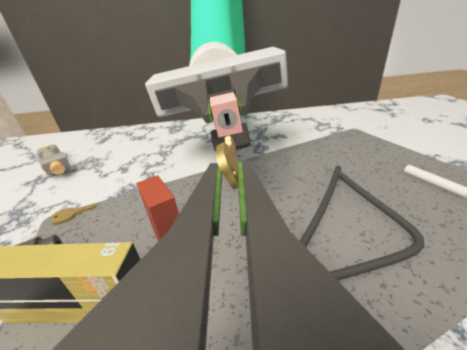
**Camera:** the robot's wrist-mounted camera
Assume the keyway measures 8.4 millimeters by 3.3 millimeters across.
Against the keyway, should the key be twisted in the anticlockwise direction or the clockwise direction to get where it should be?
clockwise
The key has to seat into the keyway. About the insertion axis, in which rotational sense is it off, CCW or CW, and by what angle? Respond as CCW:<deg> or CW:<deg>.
CCW:15
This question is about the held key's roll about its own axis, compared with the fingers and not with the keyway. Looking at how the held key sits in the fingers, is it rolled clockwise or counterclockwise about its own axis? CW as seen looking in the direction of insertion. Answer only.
Counterclockwise
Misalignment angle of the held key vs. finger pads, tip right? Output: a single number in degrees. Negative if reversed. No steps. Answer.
0
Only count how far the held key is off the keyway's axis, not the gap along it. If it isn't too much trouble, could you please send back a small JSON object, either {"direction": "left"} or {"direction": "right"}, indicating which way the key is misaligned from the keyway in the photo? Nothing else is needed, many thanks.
{"direction": "left"}
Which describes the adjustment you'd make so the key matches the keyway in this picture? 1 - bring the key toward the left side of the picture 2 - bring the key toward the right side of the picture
2
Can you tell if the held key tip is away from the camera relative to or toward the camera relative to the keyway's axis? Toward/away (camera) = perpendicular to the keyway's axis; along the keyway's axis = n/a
Away
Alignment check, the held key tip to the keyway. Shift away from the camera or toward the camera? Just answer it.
Toward
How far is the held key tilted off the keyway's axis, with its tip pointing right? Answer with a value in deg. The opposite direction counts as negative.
6
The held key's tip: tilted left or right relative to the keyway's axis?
Right
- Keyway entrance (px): (227, 119)
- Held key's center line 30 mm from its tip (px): (230, 166)
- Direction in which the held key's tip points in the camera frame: [-0.01, -0.55, 0.83]
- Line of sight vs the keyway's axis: 20°
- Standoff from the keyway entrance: 26 mm
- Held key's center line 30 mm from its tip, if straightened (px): (236, 165)
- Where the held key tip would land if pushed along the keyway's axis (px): (226, 122)
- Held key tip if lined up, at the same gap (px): (231, 135)
